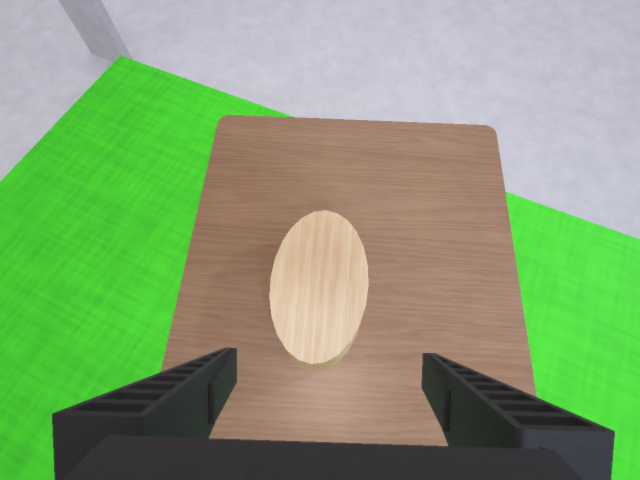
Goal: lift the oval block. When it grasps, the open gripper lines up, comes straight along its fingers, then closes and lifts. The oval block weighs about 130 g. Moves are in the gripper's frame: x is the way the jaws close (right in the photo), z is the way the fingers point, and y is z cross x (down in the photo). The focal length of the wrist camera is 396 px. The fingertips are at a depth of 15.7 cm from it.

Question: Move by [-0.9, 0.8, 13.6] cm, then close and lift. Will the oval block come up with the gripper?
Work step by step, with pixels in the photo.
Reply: Open fingertips: [269, 302] and [367, 304]
Their height above the table: 0.9 cm
Way in: clear.
The fingers overlap it by 3.6 cm from their tips.
Width at the pads: 6.6 cm
Once gripped, the pads press on it about 5° from head-on.
Weight: about 130 g
Center of mass: [319, 289]
The pads can hold that.
Answer: Yes

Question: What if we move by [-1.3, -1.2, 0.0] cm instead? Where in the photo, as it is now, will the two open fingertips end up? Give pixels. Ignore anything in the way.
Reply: [205, 334] and [390, 339]

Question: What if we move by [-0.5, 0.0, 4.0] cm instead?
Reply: [246, 332] and [393, 336]

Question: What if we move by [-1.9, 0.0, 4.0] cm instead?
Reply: [218, 332] and [365, 336]

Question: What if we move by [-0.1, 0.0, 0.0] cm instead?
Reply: [235, 365] and [420, 370]

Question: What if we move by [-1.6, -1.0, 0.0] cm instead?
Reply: [197, 338] and [381, 343]

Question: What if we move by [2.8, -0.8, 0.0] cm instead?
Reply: [307, 346] and [495, 351]

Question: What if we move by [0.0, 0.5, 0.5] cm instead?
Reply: [239, 372] and [418, 377]

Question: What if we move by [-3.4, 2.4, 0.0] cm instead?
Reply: [153, 420] and [334, 426]
